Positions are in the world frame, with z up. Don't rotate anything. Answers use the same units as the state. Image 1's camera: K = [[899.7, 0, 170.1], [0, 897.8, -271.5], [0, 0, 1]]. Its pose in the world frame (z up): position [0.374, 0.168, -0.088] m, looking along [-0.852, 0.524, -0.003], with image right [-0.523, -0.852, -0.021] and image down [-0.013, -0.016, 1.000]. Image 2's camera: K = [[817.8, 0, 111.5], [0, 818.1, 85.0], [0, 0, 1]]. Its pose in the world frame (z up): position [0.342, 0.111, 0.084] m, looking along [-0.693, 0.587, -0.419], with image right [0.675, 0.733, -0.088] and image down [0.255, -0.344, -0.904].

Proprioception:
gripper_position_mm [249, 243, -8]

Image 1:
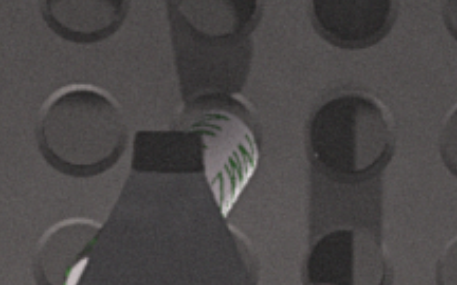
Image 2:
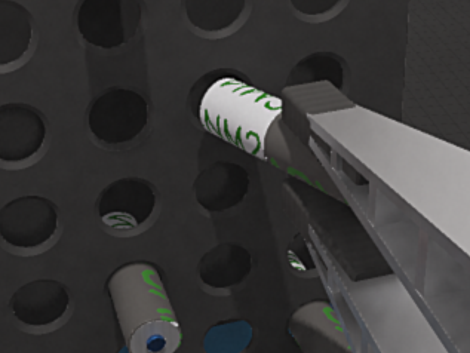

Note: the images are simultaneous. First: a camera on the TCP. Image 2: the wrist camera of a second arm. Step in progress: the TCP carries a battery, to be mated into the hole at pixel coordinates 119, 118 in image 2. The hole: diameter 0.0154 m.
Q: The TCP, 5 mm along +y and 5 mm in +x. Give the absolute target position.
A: [254, 248, -8]

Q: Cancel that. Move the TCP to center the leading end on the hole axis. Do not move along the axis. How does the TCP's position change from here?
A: [-13, -22, -1]
